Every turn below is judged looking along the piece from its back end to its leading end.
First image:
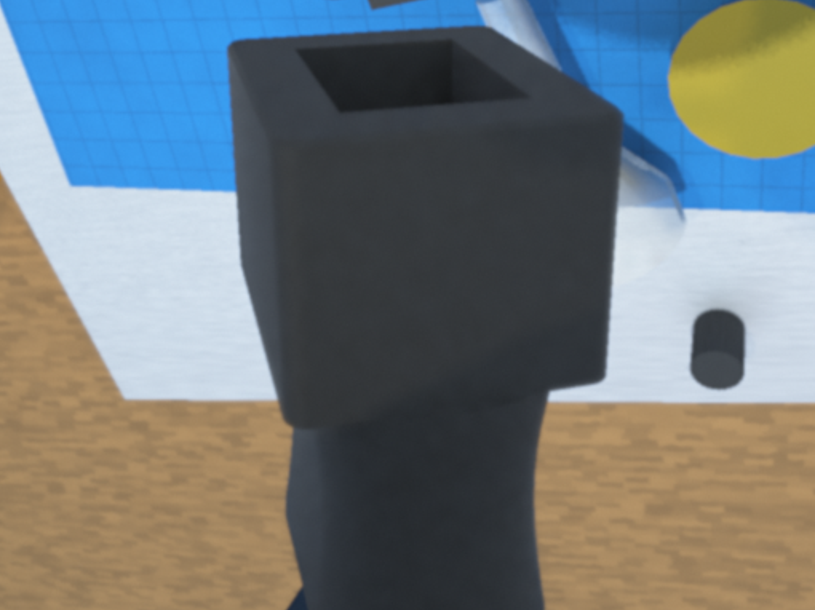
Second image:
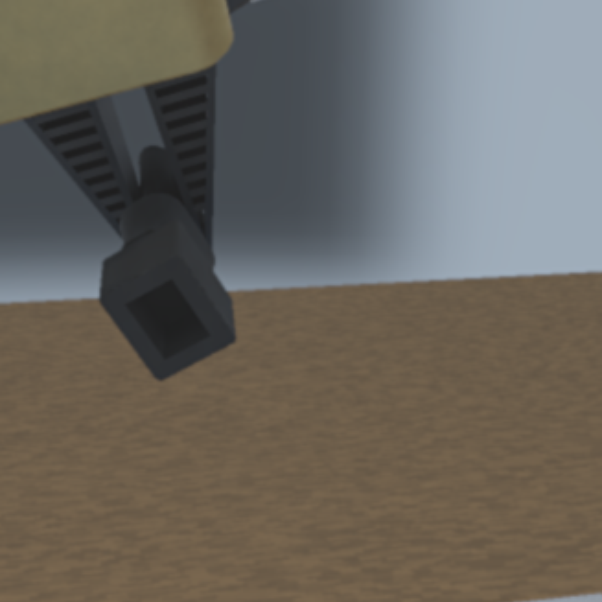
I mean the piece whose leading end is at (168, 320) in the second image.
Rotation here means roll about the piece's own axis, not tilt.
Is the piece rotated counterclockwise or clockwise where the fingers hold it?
Clockwise
